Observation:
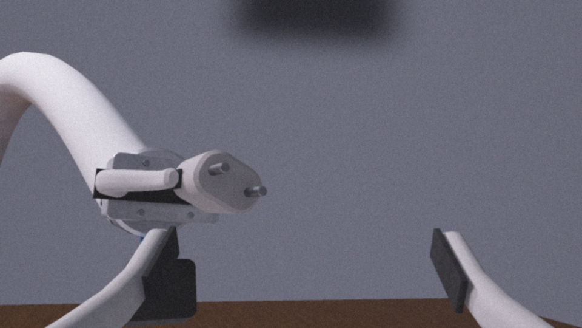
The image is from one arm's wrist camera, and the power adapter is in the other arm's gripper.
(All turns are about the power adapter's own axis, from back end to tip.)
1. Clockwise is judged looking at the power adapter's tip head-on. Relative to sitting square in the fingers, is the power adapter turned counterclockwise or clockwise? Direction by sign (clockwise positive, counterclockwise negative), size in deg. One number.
+25

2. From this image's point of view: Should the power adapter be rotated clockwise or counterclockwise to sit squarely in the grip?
counterclockwise
